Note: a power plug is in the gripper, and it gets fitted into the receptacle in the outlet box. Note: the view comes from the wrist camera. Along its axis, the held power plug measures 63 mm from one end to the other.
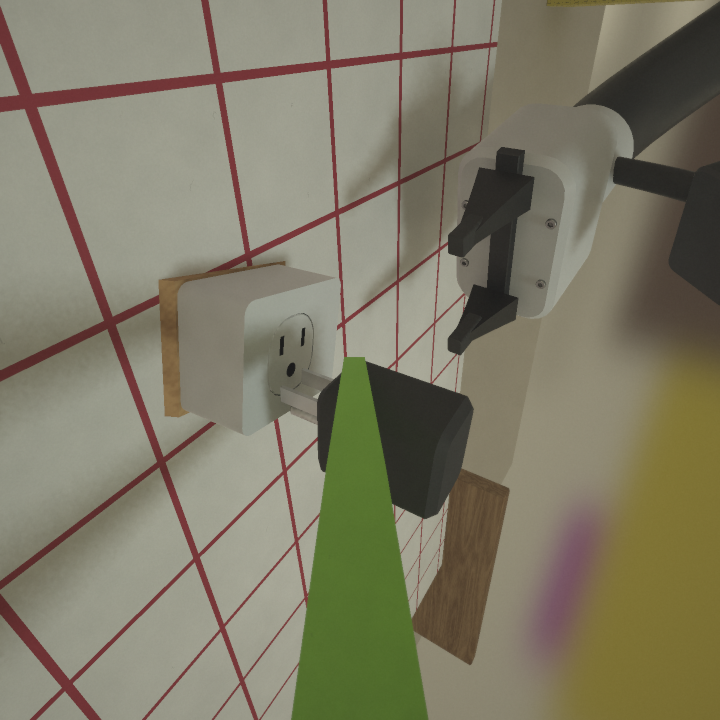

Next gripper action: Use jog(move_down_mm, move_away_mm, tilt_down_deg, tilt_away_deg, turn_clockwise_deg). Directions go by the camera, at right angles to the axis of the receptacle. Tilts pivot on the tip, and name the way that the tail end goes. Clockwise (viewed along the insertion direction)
jog(-13.9, -6.9, -2, -1, 12)
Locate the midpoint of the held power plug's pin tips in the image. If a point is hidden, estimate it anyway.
(292, 395)
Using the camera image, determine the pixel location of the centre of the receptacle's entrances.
(291, 354)
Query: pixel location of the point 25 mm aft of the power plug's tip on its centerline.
(350, 418)
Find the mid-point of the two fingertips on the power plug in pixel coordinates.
(355, 415)
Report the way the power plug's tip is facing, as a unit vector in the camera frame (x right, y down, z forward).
[-0.87, -0.30, 0.40]
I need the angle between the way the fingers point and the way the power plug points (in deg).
59
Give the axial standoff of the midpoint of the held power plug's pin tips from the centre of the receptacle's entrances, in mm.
2
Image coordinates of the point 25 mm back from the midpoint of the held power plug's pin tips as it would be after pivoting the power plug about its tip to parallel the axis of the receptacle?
(351, 416)
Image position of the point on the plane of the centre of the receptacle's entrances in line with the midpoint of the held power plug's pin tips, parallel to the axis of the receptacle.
(288, 393)
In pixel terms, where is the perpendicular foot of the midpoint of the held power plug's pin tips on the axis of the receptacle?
(295, 355)
